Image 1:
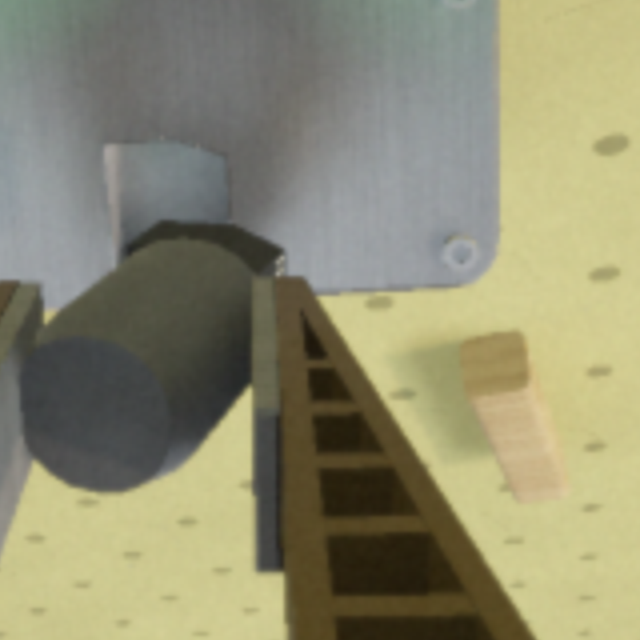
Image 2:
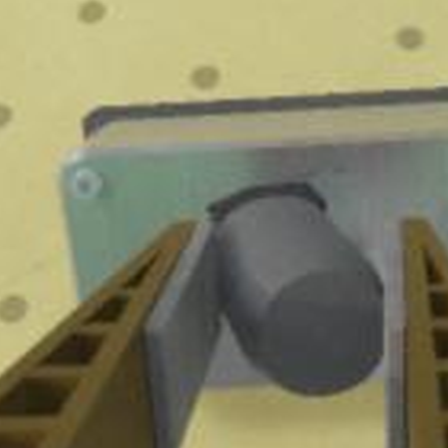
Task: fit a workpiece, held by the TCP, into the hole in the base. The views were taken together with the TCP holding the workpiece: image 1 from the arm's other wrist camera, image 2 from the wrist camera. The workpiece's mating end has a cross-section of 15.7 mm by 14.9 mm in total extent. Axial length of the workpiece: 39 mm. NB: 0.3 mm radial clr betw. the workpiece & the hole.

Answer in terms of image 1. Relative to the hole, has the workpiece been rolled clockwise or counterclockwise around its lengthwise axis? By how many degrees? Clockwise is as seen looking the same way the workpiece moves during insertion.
Clockwise, 2.3°
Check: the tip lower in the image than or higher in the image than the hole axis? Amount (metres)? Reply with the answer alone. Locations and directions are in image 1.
Lower, 0.004 m
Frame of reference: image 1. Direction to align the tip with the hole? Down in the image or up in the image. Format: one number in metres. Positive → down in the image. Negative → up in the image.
-0.004
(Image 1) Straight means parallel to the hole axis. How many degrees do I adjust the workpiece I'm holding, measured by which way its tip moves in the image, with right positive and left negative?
-17.0°
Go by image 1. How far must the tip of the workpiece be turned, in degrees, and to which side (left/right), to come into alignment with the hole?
17.0 degrees, left
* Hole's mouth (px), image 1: (168, 203)
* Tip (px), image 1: (224, 288)
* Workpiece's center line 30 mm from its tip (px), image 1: (128, 381)
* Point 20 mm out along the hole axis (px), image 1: (159, 245)
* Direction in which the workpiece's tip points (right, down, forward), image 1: [0.29, -0.35, 0.89]
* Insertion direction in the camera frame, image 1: [0.00, -0.35, 0.94]
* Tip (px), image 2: (259, 237)
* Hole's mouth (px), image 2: (320, 221)
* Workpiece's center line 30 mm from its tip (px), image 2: (306, 307)
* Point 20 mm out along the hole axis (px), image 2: (313, 260)
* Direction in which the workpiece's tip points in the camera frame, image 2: [-0.29, -0.32, 0.90]
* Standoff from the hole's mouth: 0.023 m
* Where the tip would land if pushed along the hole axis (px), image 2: (273, 195)
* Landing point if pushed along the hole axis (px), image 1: (227, 237)
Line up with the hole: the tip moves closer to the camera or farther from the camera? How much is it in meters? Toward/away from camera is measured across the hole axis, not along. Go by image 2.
Farther, 0.002 m
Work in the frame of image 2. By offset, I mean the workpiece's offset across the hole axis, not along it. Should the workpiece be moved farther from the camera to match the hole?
Yes
